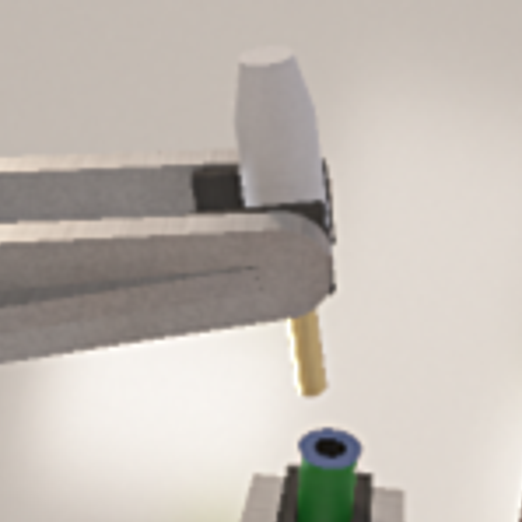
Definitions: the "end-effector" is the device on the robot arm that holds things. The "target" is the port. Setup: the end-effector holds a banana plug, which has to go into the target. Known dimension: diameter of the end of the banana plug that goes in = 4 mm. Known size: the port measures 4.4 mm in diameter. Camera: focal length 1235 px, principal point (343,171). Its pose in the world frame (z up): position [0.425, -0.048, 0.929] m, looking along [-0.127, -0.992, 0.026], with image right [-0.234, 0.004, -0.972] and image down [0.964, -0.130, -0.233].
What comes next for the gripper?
Swing the banana plug's back end 10 degrees right, pivoting on its tip. Shift the banana plug 0.0029 m right and 0.0033 m to the near side. Then guide it straight in.
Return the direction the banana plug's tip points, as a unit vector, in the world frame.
[0.79, -0.53, -0.30]
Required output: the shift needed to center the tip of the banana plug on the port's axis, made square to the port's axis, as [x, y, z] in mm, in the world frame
[1.3, 2.8, -3.1]
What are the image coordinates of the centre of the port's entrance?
(330,447)
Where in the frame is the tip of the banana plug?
(312,391)
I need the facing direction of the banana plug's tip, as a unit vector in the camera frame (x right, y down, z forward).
[0.10, 0.90, 0.41]
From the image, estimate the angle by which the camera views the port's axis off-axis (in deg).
53
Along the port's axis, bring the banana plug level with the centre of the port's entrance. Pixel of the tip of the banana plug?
(309,430)
